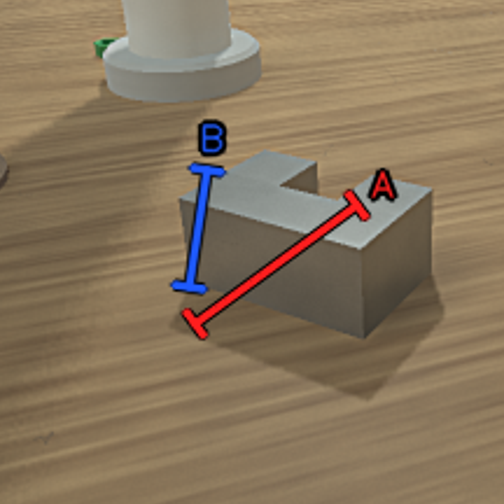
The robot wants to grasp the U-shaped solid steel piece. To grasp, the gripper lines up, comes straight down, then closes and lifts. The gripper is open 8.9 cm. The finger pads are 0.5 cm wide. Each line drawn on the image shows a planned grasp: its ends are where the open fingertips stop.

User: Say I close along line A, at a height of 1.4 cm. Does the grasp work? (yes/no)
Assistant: yes
